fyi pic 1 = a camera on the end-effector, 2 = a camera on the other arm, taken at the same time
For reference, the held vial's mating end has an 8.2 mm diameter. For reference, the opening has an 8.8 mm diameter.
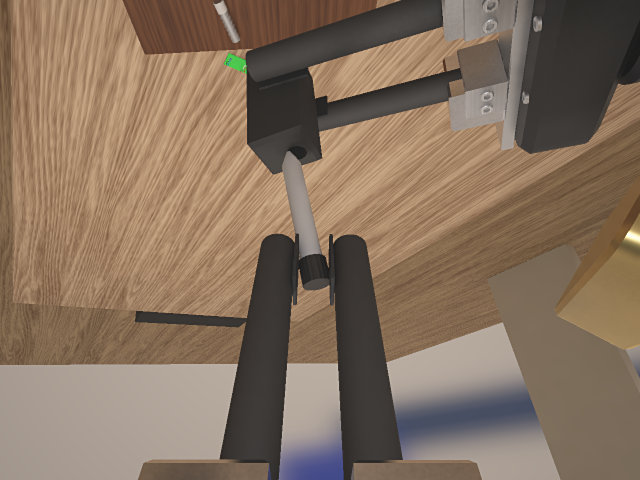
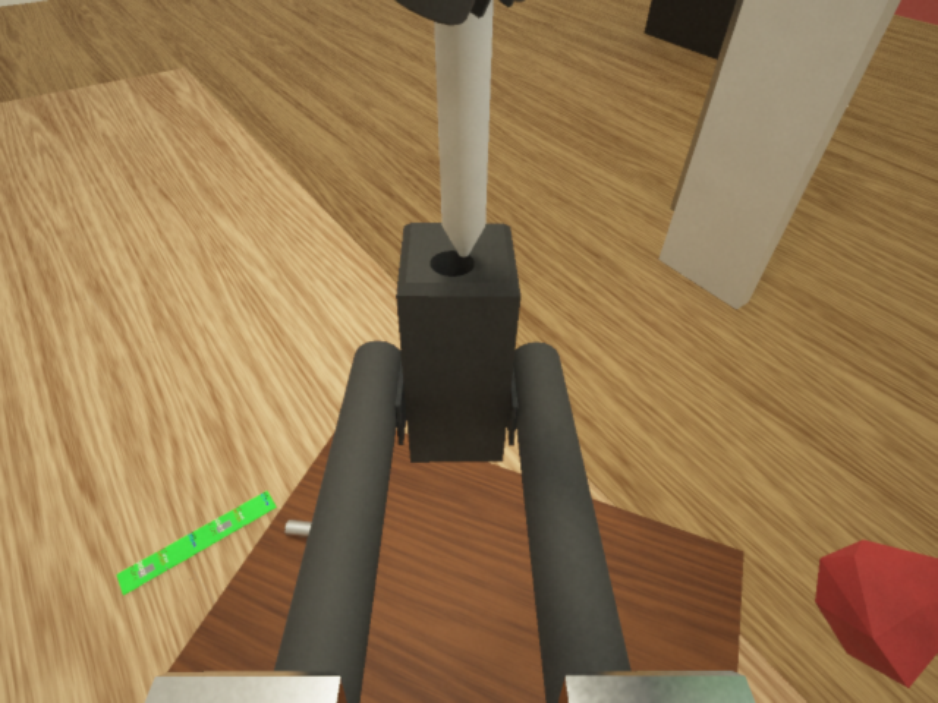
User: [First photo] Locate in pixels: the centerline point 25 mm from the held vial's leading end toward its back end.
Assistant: [298, 199]
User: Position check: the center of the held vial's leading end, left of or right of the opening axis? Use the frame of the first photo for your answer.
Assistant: left
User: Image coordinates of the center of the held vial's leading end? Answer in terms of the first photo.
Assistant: [288, 152]
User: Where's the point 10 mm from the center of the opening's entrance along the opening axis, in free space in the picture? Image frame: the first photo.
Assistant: [298, 171]
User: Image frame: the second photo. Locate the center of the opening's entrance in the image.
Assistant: [452, 263]
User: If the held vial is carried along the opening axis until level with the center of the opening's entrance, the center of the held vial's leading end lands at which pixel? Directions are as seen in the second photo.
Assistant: [463, 255]
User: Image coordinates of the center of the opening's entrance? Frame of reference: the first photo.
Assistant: [296, 153]
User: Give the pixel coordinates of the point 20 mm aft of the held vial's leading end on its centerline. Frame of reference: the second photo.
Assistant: [463, 162]
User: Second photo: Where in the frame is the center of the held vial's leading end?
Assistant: [463, 253]
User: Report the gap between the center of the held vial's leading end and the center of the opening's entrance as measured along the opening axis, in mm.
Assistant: 0.4
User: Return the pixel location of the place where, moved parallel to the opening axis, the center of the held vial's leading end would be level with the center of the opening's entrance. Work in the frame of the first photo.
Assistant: [288, 152]
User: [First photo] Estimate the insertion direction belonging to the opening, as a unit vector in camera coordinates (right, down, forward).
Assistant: [-0.09, -0.88, 0.46]
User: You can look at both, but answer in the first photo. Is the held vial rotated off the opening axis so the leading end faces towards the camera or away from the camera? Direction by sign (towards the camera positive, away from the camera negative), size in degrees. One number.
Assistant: -1.4
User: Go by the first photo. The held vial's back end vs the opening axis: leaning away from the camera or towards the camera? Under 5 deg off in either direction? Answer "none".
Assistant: none
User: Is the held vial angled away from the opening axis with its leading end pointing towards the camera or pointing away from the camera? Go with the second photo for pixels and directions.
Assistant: away
